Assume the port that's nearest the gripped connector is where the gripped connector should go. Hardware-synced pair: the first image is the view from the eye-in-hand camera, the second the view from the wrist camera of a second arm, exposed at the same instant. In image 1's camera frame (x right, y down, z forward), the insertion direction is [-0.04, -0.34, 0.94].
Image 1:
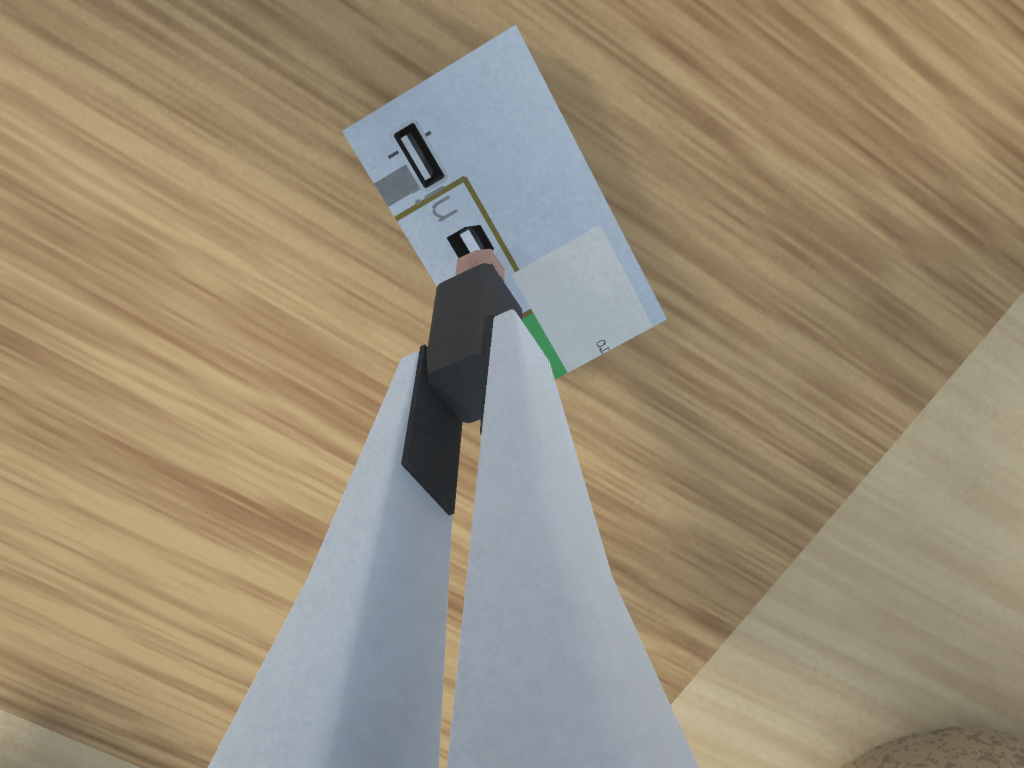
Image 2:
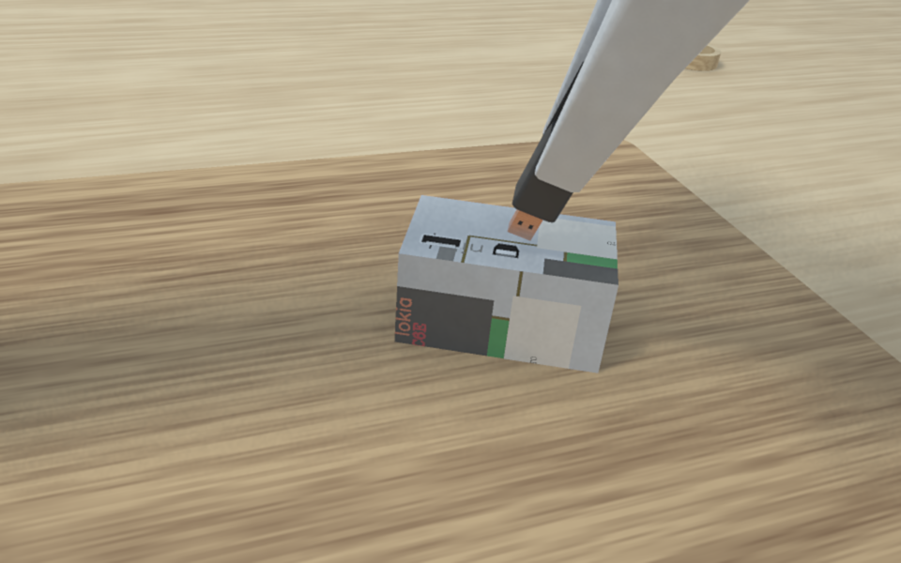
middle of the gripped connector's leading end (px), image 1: [482, 265]
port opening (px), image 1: [471, 245]
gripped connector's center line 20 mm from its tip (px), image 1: [478, 324]
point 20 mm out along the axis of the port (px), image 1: [471, 264]
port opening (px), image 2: [506, 250]
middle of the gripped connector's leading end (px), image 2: [520, 229]
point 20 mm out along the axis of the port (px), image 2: [513, 195]
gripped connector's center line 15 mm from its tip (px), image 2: [538, 196]
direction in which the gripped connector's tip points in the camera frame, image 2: [-0.32, 0.61, 0.72]
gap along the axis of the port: 8 mm
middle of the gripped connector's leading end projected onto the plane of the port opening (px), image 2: [516, 250]
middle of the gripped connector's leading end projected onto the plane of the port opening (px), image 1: [482, 257]

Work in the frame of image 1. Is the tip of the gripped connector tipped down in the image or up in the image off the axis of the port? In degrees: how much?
21.0 degrees up

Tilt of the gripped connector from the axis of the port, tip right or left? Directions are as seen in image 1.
right

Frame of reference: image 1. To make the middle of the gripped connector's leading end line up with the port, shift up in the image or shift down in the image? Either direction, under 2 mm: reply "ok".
up

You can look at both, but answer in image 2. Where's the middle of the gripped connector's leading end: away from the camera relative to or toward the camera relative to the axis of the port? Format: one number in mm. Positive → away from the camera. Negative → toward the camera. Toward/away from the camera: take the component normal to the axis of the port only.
1
